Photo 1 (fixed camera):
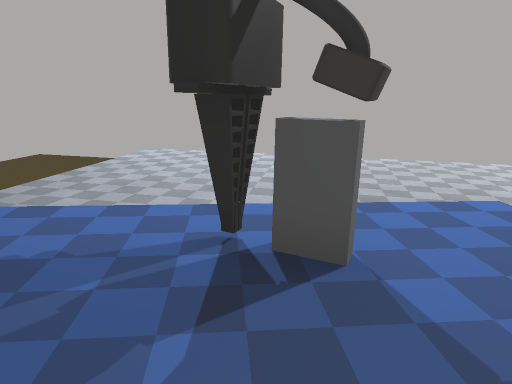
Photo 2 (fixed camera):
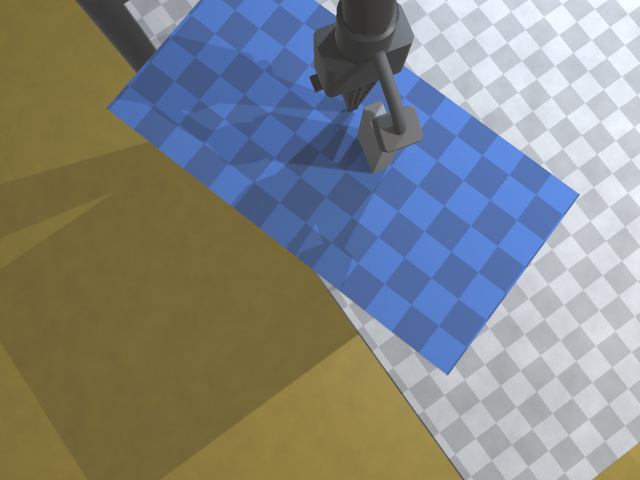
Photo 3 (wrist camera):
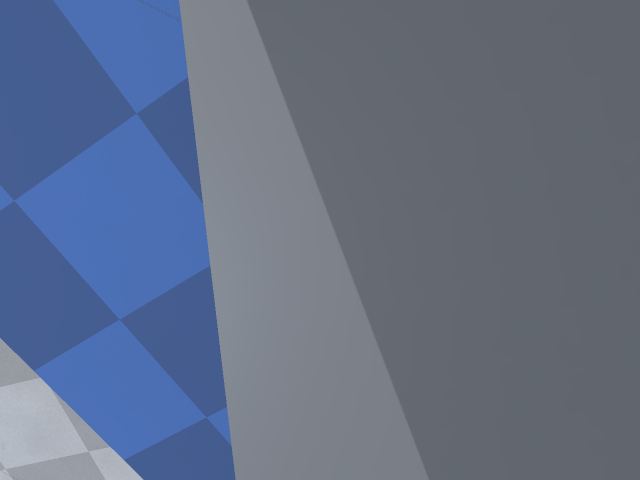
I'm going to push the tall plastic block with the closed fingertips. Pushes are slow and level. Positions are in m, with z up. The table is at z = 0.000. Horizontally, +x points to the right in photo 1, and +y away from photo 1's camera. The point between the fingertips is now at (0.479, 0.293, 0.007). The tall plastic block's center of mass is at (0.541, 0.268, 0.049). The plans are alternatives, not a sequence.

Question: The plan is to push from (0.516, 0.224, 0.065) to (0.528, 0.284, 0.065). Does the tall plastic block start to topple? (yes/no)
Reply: yes

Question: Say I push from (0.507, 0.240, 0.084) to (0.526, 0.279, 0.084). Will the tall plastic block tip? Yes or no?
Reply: Yes
